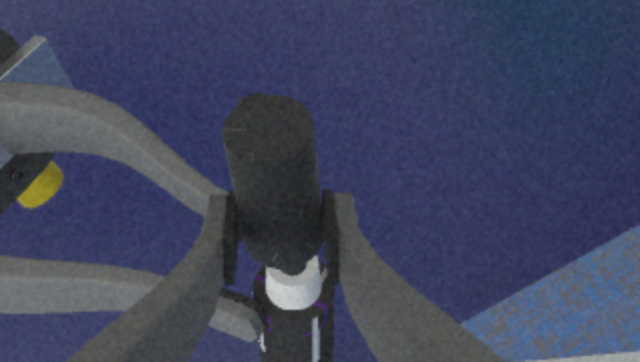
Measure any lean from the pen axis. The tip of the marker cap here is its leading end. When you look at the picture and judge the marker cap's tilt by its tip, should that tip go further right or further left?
The tip should go further left.
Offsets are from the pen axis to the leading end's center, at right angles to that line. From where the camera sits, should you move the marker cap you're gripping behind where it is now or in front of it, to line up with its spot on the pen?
Behind
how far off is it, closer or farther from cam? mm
closer, 1.2 mm
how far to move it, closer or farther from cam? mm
farther, 1.2 mm
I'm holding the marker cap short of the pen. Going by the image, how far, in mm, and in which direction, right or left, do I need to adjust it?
1.3 mm, right
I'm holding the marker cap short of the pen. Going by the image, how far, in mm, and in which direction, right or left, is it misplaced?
1.3 mm, left
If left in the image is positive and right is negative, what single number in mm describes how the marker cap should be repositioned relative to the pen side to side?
-1.3 mm
